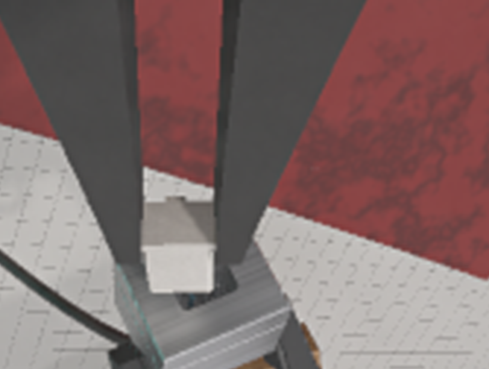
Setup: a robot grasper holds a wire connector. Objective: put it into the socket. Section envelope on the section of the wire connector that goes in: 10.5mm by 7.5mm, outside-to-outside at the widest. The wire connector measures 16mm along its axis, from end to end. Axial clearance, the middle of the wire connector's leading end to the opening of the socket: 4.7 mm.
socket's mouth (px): (202, 280)
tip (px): (181, 273)
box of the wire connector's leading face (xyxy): [150, 253, 212, 293]
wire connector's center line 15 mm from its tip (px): (176, 226)
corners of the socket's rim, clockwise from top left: (163, 273), (220, 250), (240, 288), (183, 312)
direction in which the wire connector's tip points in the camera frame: [0.05, 0.42, 0.91]
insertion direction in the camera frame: [-0.05, 0.34, 0.94]
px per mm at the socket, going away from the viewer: 5.2
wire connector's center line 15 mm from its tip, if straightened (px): (185, 233)
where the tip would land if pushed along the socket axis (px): (179, 284)
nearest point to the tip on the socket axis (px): (204, 269)

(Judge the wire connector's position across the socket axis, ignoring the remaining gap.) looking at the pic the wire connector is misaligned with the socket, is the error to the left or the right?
to the left

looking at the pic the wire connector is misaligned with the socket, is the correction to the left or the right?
to the right

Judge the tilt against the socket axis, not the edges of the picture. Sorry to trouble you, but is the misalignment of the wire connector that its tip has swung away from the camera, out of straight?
No

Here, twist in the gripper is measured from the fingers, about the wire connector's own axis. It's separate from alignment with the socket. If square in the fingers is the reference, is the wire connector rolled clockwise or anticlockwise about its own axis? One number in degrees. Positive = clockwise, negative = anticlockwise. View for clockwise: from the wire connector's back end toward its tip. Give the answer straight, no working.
0

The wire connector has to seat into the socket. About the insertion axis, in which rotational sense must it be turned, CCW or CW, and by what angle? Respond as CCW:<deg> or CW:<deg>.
CCW:25

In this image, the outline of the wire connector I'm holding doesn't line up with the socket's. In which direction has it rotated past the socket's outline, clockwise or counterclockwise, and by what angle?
Clockwise, 25°.

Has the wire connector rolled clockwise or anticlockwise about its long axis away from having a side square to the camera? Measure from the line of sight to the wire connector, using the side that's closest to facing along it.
clockwise
